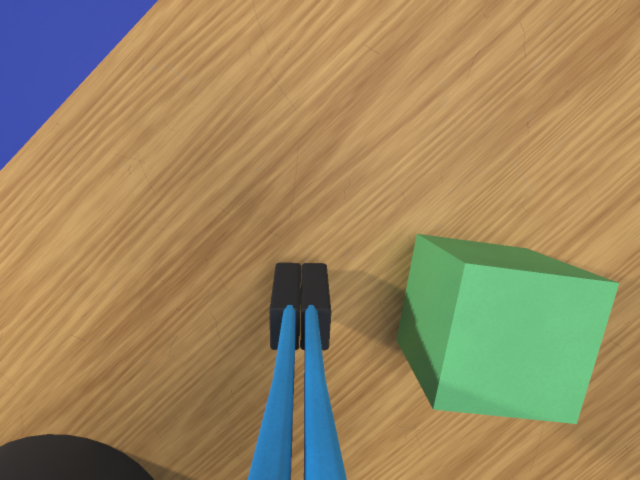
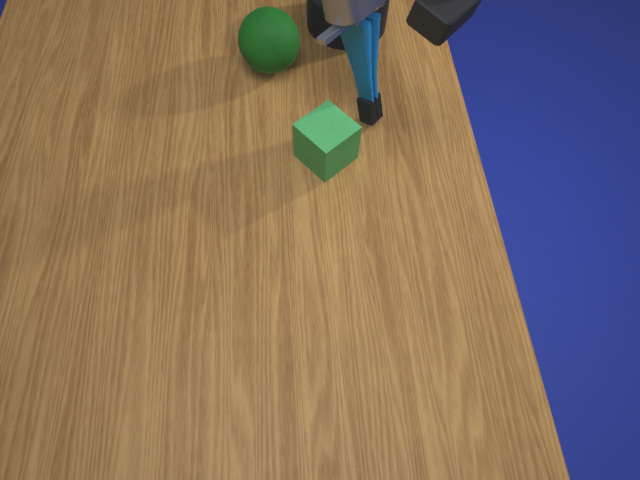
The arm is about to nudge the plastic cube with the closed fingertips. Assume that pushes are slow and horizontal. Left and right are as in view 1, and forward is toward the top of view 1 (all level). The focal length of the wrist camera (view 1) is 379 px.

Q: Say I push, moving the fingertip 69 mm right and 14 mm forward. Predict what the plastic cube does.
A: It slides, and turns clockwise by about 20° (seen from above).

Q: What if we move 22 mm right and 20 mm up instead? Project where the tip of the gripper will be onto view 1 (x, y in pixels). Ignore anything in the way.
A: (365, 298)

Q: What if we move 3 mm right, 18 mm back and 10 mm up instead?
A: (309, 334)
